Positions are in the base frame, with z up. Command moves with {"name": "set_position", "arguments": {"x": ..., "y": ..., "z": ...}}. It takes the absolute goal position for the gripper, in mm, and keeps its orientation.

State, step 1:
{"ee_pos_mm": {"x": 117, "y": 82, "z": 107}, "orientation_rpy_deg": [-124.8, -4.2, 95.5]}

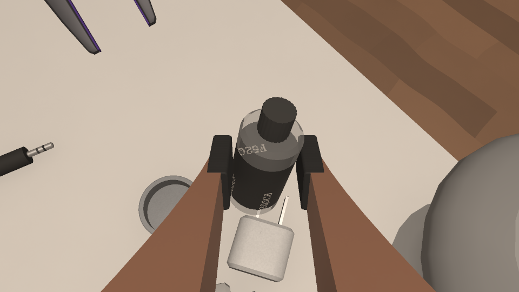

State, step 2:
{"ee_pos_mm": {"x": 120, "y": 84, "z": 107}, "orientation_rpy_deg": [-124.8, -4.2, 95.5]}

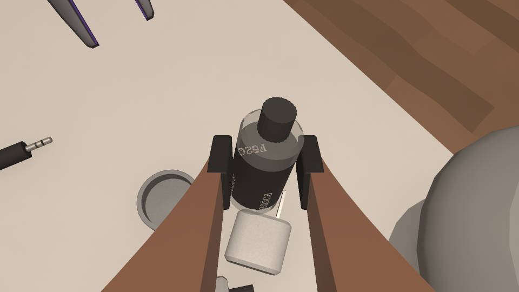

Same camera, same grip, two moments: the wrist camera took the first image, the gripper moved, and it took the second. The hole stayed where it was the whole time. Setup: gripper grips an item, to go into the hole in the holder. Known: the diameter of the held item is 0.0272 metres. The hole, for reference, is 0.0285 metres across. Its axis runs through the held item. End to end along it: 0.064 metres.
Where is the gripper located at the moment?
{"x": 120, "y": 84, "z": 107}
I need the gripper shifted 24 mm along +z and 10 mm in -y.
{"name": "set_position", "arguments": {"x": 120, "y": 74, "z": 131}}
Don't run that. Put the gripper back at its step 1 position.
{"name": "set_position", "arguments": {"x": 117, "y": 82, "z": 107}}
